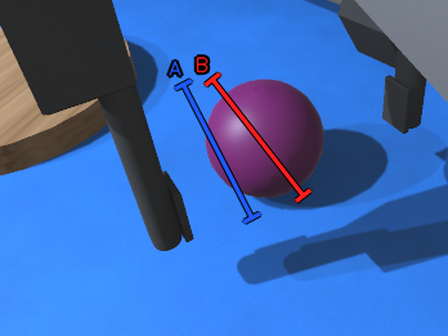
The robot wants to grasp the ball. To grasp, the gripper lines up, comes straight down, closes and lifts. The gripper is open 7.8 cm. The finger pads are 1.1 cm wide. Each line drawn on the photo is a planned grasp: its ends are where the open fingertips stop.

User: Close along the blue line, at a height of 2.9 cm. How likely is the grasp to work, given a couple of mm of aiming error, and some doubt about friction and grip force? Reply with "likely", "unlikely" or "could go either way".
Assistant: unlikely
